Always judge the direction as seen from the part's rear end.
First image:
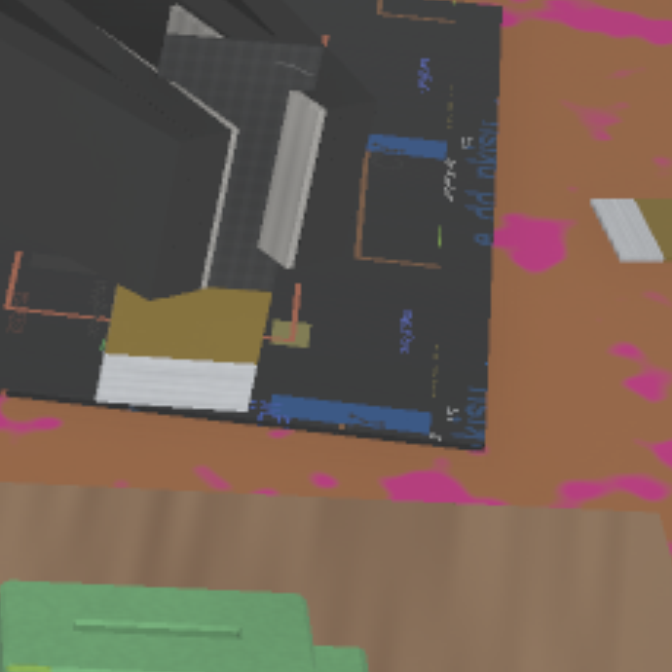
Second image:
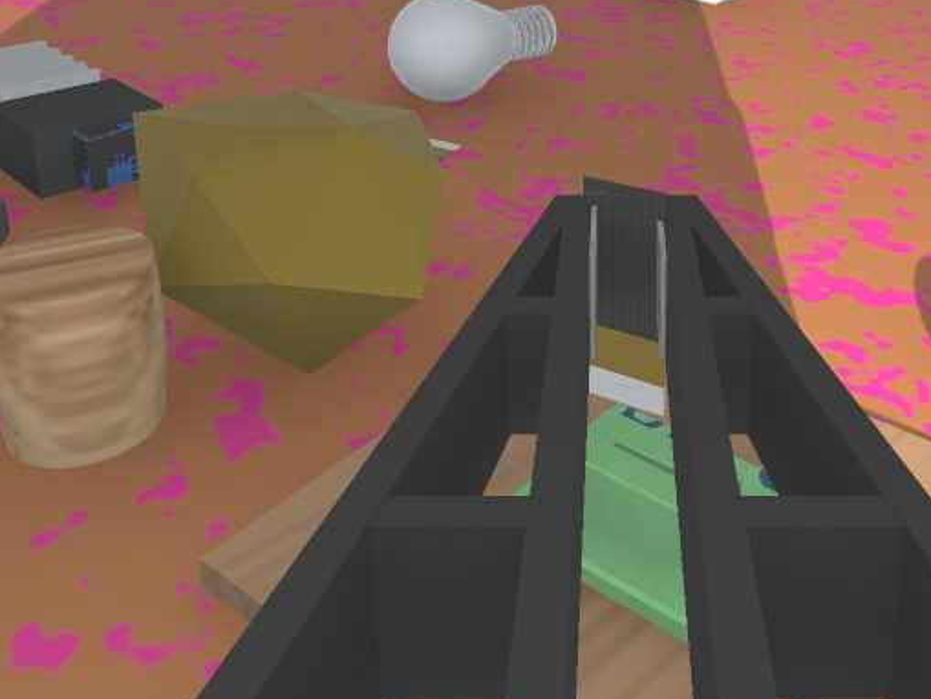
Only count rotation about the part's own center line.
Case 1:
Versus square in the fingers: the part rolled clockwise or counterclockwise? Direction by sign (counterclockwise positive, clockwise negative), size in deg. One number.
-29
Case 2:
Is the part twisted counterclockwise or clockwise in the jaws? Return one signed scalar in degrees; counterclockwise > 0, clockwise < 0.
-29
